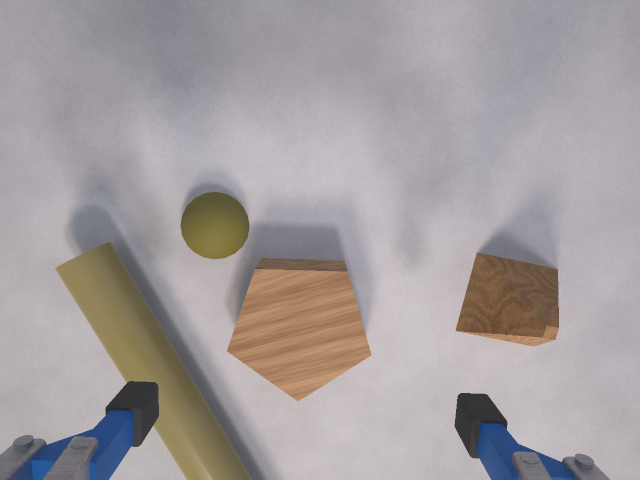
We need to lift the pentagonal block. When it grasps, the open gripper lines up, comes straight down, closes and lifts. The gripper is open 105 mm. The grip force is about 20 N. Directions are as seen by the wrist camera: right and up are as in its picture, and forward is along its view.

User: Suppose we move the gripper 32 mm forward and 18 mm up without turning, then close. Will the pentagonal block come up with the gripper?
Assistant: No.

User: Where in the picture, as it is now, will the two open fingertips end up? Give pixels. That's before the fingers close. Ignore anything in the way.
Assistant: (187, 331) and (433, 340)

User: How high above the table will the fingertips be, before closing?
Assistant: 26 mm

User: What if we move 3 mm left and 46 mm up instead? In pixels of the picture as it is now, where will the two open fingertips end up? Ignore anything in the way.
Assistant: (151, 271) and (447, 282)
